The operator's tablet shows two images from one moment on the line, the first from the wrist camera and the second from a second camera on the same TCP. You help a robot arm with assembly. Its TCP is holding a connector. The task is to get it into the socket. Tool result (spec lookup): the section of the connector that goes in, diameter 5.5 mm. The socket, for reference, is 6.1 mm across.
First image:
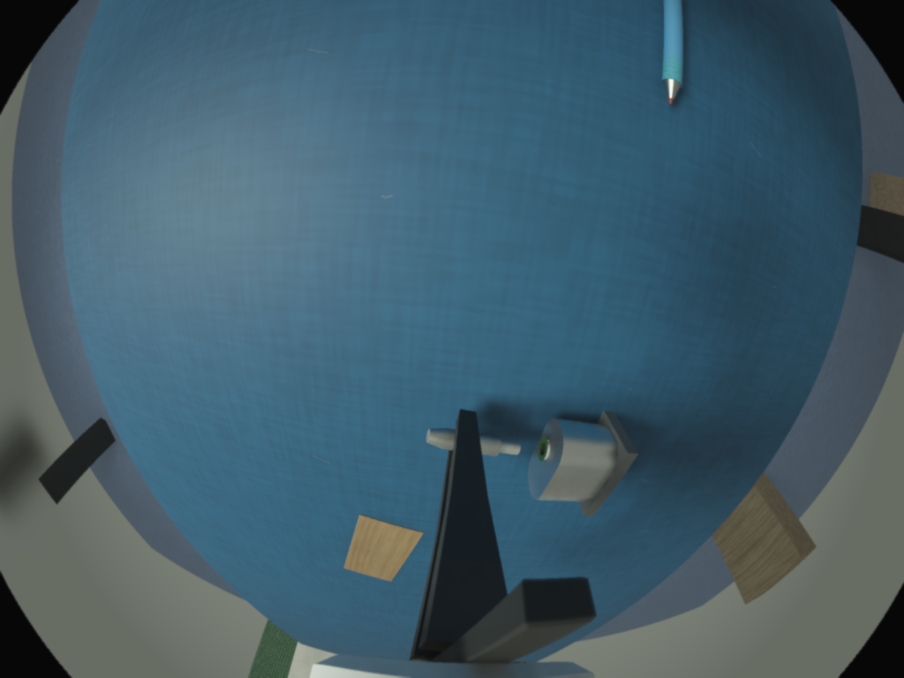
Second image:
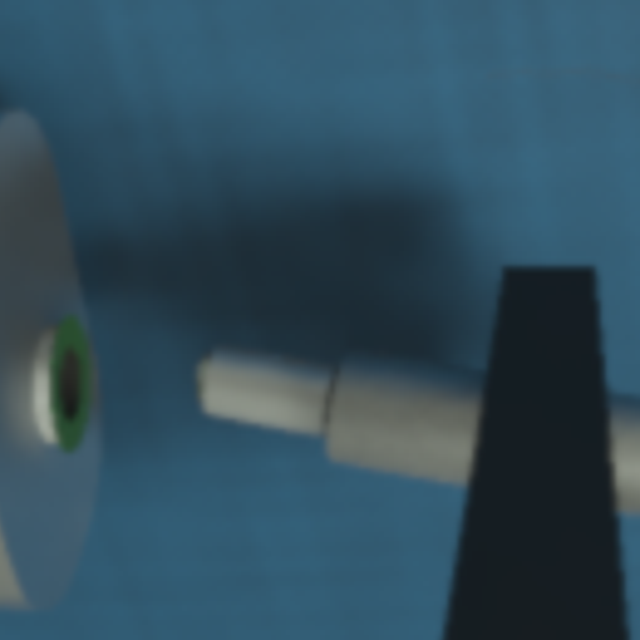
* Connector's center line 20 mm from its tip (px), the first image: [477, 443]
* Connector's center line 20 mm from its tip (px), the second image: [459, 425]
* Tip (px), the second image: [204, 376]
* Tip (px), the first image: [519, 448]
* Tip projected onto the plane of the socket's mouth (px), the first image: [541, 451]
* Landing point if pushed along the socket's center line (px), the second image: [66, 373]
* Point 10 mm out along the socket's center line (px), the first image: [522, 446]

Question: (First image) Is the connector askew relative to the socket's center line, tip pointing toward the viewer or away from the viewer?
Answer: Away
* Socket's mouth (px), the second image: [70, 384]
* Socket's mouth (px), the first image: [542, 449]

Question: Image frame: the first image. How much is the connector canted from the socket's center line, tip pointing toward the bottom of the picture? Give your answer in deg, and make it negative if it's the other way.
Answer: -1
